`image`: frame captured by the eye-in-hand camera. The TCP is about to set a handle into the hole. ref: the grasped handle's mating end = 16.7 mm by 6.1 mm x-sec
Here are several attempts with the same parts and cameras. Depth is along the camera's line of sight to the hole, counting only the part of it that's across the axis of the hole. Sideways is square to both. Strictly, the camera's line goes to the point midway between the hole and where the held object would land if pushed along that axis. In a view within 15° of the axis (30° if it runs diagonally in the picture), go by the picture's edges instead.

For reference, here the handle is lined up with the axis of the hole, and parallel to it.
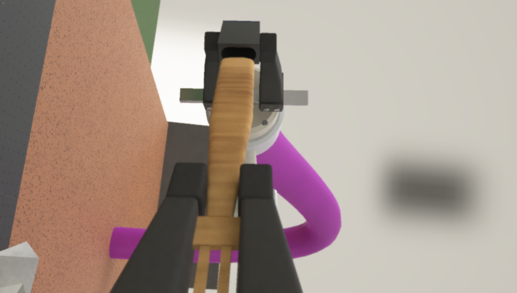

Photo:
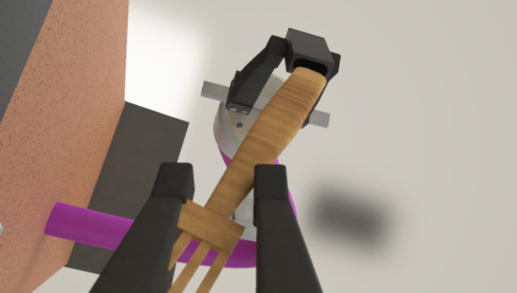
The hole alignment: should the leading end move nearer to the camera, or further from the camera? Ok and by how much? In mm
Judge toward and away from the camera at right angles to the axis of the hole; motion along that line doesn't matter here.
1.7 mm nearer

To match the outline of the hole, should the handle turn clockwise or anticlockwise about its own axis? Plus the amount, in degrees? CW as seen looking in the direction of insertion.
1° clockwise

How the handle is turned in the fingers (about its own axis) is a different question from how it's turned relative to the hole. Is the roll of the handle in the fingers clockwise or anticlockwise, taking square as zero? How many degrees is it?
14° clockwise

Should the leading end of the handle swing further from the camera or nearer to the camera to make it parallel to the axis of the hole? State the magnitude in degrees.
9° nearer

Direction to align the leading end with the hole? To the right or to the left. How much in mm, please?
0.0 mm
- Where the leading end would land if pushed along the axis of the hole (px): (311, 71)

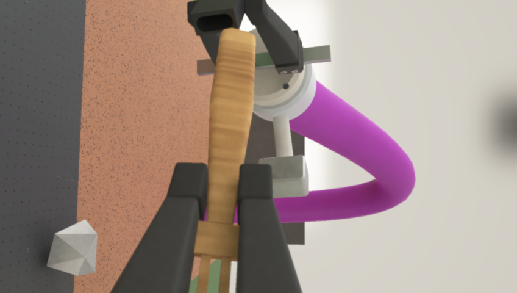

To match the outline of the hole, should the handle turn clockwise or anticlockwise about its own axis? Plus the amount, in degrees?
23° anticlockwise

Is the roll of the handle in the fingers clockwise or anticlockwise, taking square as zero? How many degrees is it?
10° clockwise

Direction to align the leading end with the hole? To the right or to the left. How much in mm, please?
12.4 mm left
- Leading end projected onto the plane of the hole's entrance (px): (239, 31)
